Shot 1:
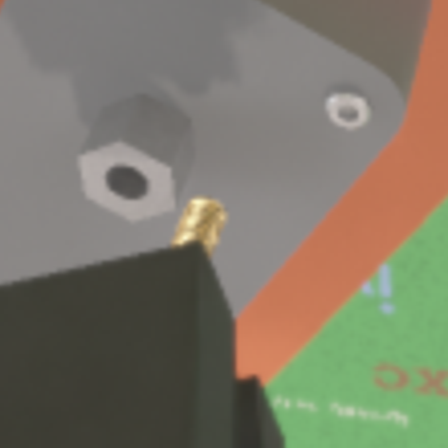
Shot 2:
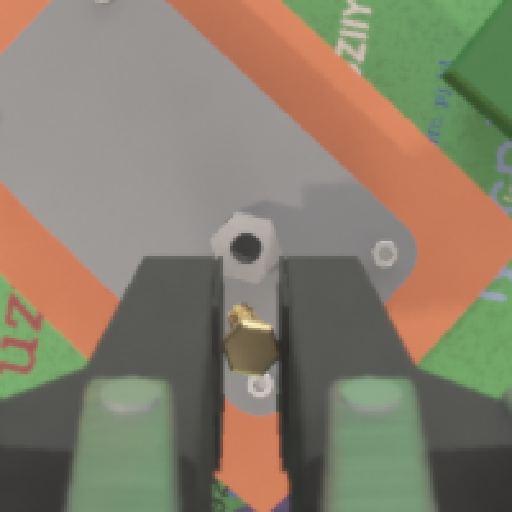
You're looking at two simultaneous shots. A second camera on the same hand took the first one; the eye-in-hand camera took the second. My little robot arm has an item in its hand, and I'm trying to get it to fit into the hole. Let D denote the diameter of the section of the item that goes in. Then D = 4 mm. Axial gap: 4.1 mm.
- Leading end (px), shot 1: (207, 211)
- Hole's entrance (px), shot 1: (127, 182)
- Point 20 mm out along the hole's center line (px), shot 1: (61, 333)
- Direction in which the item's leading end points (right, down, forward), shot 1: [0.25, -0.65, 0.72]
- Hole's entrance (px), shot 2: (246, 248)
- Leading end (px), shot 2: (242, 316)
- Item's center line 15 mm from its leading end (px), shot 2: (247, 334)
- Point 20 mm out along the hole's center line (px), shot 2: (245, 258)
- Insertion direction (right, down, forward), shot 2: [0.00, 0.10, 1.00]
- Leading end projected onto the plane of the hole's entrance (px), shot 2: (242, 312)
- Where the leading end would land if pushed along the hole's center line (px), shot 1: (218, 182)

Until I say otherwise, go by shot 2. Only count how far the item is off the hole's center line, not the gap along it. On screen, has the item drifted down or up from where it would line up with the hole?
Down

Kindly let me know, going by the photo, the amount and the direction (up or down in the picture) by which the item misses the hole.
Down, 9.6 mm

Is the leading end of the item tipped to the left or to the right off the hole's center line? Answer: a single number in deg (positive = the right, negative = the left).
-3

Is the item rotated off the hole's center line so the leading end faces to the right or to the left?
Left

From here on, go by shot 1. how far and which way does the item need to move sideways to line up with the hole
8.2 mm left

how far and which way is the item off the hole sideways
8.2 mm right
